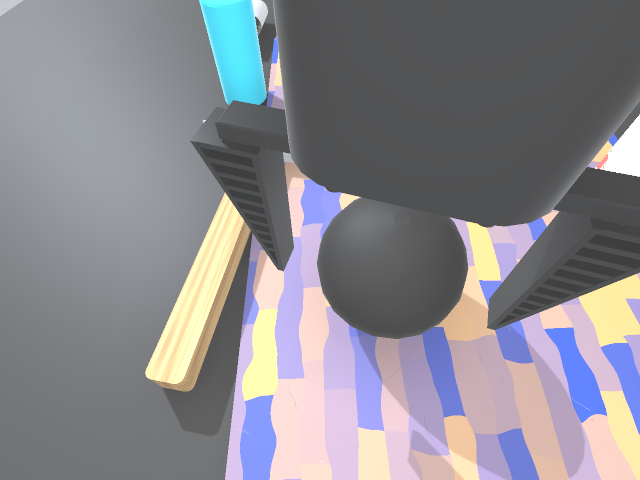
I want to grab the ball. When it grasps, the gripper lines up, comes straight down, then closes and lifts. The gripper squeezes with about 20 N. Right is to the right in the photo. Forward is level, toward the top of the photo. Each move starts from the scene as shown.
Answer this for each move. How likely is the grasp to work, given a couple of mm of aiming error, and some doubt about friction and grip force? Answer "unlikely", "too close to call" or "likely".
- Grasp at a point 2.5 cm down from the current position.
unlikely
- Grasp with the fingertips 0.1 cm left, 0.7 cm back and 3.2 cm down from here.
unlikely
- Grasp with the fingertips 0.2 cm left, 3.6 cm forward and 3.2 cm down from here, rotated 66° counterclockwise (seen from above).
likely
